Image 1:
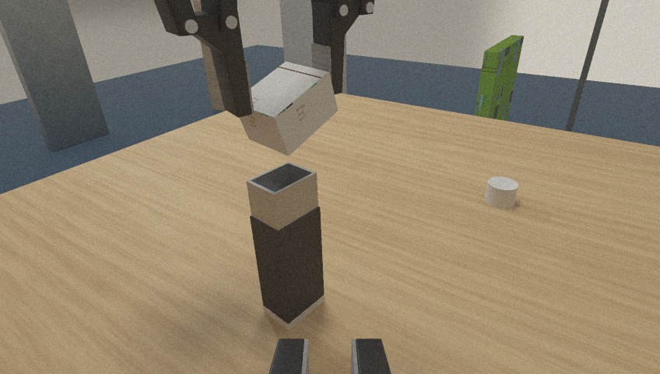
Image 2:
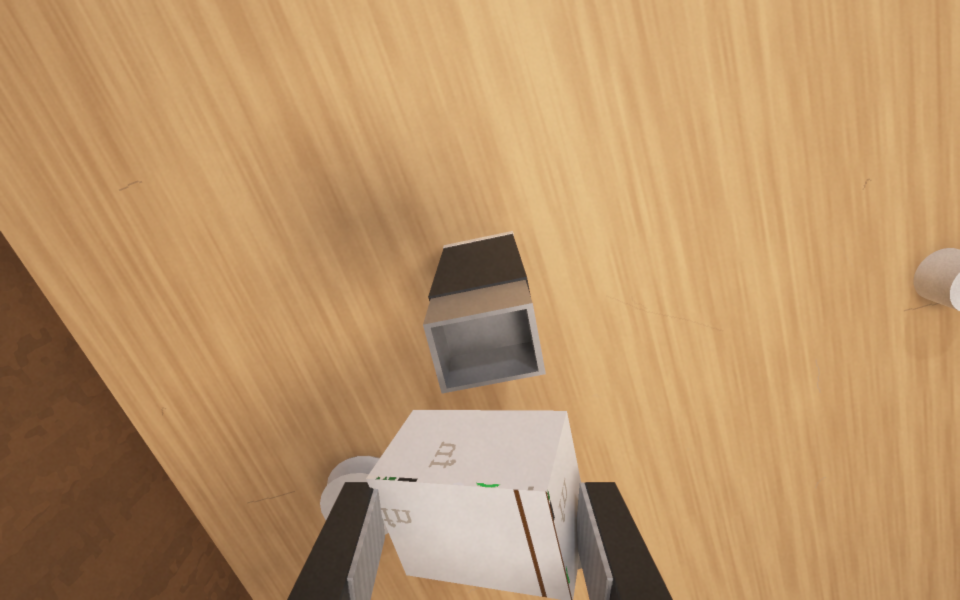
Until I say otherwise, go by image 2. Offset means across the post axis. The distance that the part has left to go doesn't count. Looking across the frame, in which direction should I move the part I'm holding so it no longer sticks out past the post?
To the left.

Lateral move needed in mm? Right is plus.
-2.3 mm

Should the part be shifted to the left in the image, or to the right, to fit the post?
It should be shifted to the left.

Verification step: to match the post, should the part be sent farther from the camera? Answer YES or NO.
NO

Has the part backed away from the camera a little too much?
Yes

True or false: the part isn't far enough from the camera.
False

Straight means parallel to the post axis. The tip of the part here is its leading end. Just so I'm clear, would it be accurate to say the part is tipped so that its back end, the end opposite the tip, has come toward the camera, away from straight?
No

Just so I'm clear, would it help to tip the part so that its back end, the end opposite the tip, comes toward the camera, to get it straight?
Yes

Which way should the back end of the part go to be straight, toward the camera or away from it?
Toward the camera, by 6°.

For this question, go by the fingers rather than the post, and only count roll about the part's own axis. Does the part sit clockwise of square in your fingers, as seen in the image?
No

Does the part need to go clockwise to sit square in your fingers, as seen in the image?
Yes

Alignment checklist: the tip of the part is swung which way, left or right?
right
